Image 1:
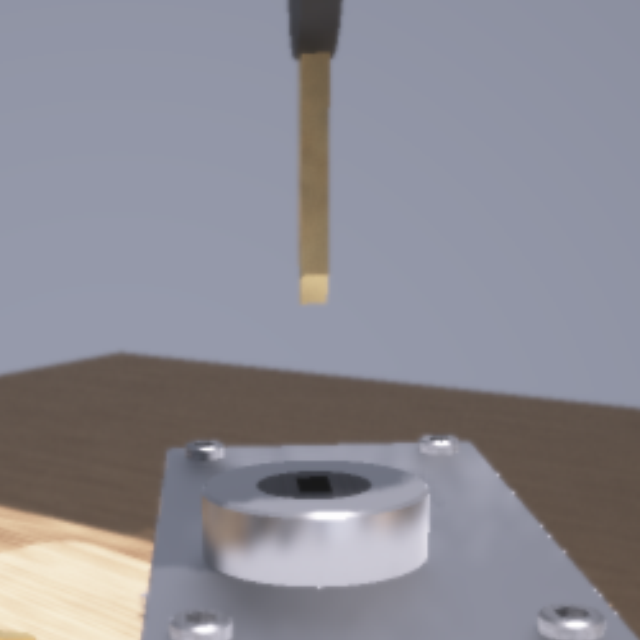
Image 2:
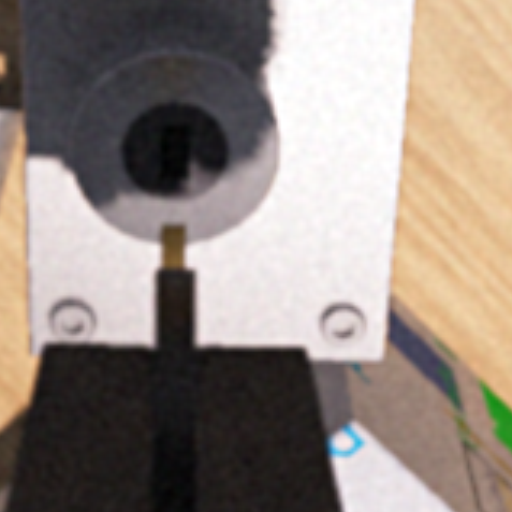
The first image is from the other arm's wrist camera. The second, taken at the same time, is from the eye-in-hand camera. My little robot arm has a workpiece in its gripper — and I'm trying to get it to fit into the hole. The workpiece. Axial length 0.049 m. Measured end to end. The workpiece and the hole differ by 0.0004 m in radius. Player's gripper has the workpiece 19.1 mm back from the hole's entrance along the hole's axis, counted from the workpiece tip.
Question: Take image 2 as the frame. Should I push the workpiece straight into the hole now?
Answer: Yes. It's lined up and straight, so guide it straight in.
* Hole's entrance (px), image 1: (313, 484)
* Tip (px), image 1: (312, 302)
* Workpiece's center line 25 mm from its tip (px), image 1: (313, 39)
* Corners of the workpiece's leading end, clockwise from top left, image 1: (299, 302), (324, 301), (326, 303), (300, 304)
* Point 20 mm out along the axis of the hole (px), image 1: (314, 293)
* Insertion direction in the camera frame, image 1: [0.04, 0.96, 0.29]
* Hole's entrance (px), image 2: (175, 152)
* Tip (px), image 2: (173, 231)
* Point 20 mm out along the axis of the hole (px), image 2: (175, 233)
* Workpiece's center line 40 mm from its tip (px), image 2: (173, 446)
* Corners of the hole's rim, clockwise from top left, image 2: (160, 123), (191, 124), (189, 180), (159, 180)
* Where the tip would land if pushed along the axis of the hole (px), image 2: (173, 155)
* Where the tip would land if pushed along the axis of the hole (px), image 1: (312, 485)
